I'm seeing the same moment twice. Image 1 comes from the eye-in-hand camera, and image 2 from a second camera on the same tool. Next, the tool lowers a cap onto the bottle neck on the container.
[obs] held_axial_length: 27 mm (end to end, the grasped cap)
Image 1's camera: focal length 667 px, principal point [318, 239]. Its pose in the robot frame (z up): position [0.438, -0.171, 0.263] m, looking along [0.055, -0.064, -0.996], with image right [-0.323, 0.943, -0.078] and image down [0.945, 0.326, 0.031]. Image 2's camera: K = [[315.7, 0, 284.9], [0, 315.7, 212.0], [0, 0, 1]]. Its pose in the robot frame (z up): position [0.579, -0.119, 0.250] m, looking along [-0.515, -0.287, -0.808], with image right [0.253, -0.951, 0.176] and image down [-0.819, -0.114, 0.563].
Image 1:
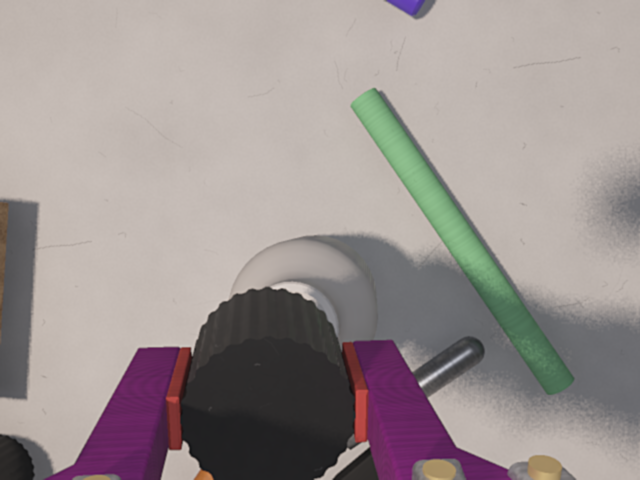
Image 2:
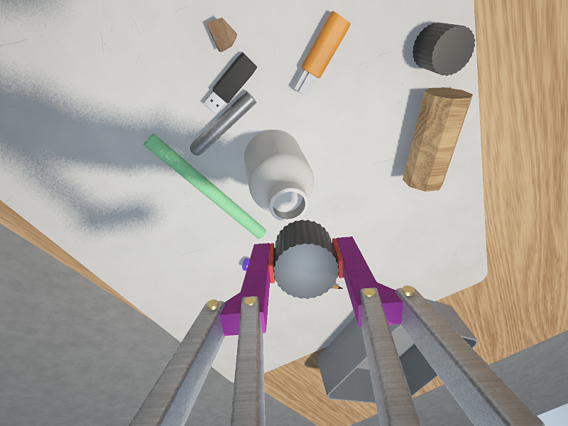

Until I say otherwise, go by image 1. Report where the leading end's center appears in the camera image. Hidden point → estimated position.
[267, 355]

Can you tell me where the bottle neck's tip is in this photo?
[291, 329]

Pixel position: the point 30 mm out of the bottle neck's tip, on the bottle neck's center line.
[275, 350]

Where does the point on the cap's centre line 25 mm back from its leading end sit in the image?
[268, 411]

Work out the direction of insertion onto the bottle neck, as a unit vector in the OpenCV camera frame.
[0.08, -0.03, 1.00]

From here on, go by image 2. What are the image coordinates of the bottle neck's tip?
[289, 205]

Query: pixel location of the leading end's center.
[303, 245]

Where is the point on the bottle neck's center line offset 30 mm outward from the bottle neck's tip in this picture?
[298, 233]

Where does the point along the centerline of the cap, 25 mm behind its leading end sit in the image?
[305, 269]

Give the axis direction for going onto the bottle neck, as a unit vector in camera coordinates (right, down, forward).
[-0.18, -0.56, 0.81]

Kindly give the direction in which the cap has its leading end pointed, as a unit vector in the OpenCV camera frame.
[0.00, -0.39, 0.92]

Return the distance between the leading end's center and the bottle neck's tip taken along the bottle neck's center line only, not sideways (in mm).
39.9 mm

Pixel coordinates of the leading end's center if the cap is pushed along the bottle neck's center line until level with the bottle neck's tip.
[290, 206]

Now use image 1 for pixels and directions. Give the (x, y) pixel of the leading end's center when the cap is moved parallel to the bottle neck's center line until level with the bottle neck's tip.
[289, 326]

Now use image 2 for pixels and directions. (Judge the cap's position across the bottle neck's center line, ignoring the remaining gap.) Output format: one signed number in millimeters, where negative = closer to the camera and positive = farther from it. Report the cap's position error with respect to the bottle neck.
0.9

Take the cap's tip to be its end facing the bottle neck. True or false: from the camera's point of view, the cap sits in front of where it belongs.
False

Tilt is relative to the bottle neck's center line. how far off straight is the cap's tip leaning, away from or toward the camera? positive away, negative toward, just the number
+14°

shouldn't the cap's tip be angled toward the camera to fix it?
yes

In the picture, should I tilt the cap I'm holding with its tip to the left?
Yes
